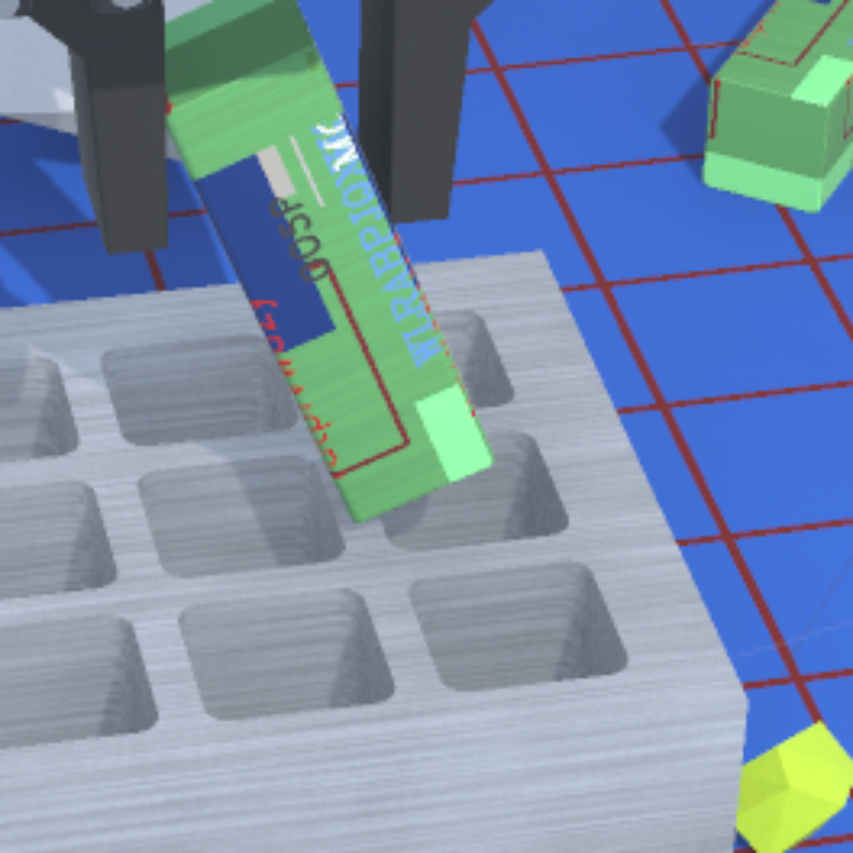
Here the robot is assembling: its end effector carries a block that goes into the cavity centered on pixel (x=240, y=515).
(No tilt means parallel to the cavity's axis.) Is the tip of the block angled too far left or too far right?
Too far right
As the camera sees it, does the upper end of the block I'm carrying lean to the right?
No
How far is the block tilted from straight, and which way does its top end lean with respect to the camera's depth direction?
3 degrees, top end toward the camera
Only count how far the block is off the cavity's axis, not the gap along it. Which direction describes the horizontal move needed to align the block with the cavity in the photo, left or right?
Left
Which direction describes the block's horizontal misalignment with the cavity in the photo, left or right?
Right
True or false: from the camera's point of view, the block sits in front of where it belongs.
False
